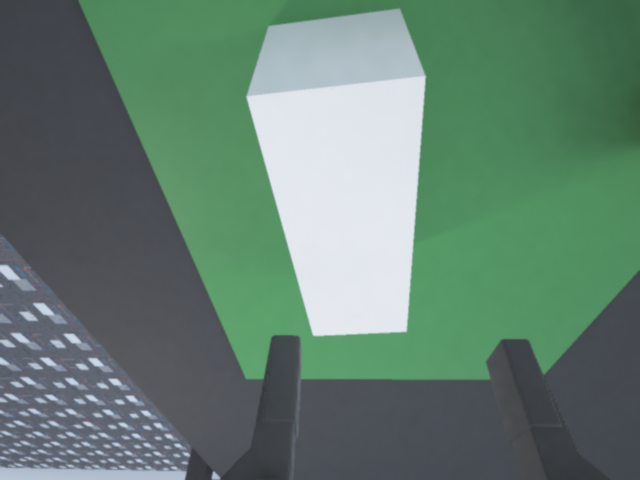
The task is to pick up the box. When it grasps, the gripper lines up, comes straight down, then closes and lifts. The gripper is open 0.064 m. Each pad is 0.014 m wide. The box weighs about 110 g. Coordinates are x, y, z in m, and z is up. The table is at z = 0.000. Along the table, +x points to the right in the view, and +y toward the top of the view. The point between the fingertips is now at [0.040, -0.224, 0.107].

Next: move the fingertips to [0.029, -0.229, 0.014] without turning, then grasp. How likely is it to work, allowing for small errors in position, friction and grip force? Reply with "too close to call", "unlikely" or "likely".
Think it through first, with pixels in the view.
Open fingertips: [289, 183] and [415, 184]
Their height above the table: 0.014 m
Way in: clear.
The fingers overlap it by 0.046 m from their tips.
Width at the pads: 0.053 m
Once gripped, the pads press on it about 5° from head-on.
Weight: about 110 g
Center of mass: [348, 203], 0.002 m horizontally from the middle of where it's gripped
The pads can hold that.
Answer: likely
